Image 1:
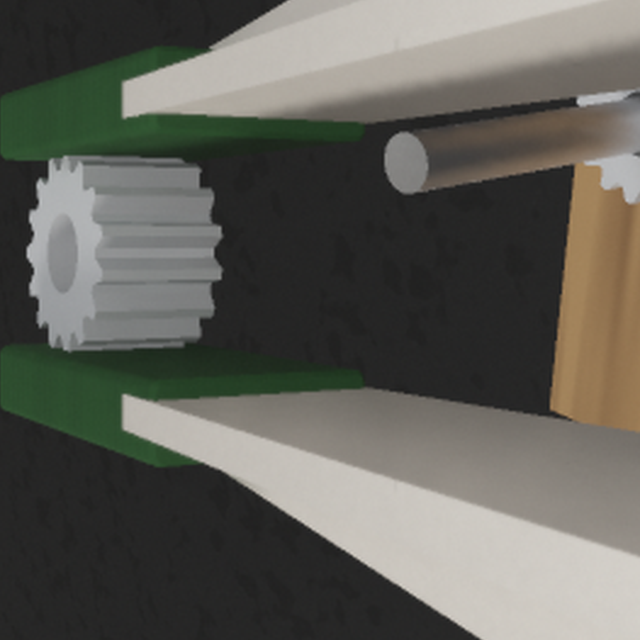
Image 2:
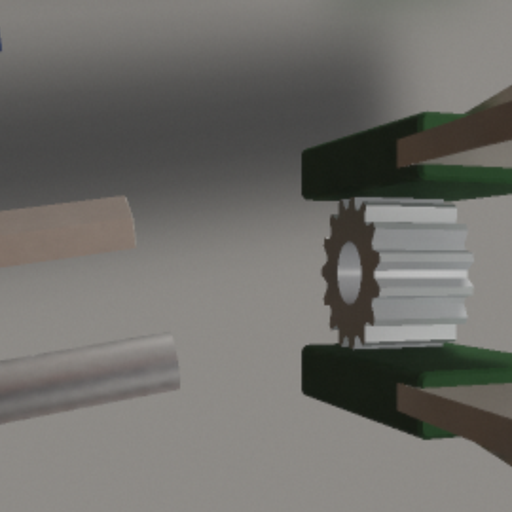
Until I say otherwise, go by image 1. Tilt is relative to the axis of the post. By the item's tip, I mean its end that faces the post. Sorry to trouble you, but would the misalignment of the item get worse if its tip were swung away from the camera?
No

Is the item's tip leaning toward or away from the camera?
It's leaning toward the camera.

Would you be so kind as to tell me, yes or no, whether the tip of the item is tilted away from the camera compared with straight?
No

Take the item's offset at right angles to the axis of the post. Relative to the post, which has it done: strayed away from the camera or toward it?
away

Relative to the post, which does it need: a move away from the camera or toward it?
toward

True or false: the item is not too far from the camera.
False

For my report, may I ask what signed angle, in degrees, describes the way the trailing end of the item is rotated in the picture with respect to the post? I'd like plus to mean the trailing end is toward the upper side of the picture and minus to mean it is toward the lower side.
+9°

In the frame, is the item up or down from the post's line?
It's down from the line in the frame.

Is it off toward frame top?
No
